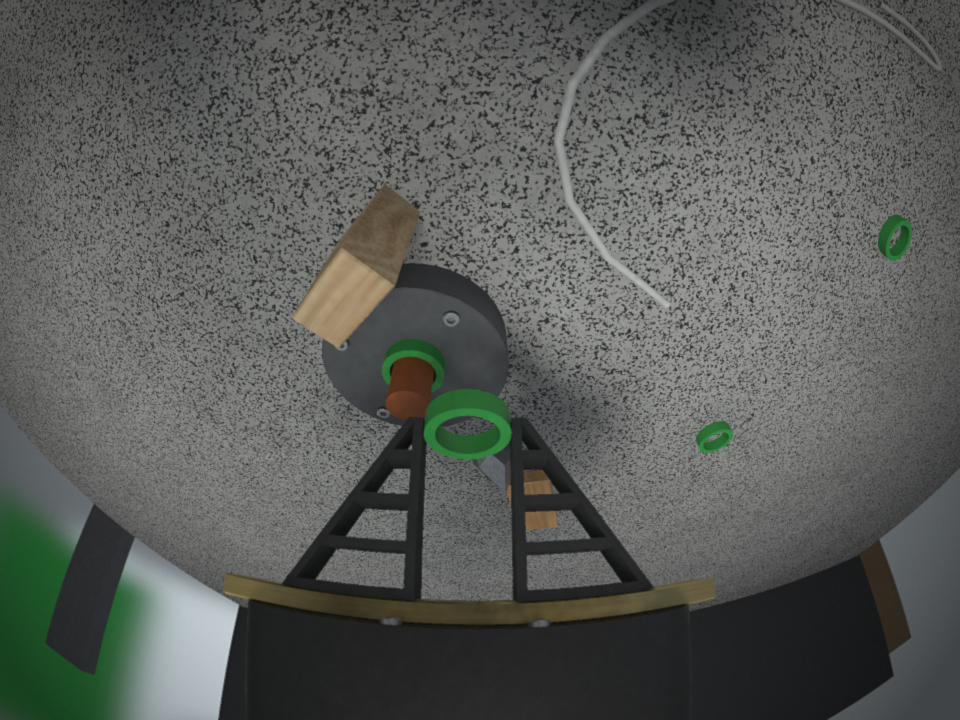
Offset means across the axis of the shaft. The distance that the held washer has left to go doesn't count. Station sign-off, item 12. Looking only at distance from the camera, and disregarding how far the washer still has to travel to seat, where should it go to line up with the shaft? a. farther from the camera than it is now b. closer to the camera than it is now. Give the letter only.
a

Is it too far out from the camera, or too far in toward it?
Too far in toward the camera, 21 mm.

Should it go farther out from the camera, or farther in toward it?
Farther out from the camera, 21 mm.

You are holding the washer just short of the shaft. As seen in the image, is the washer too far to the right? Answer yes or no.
Yes
